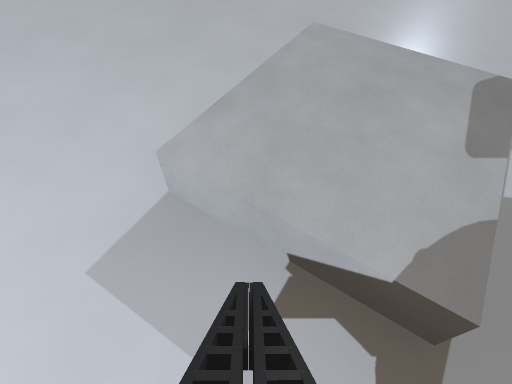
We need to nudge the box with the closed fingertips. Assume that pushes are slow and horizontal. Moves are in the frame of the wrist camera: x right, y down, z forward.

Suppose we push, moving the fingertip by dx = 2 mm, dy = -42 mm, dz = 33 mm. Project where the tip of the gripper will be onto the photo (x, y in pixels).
(255, 179)

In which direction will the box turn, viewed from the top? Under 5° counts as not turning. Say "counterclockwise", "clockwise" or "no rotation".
clockwise

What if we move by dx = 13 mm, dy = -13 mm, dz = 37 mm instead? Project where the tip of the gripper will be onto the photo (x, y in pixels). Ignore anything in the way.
(277, 240)
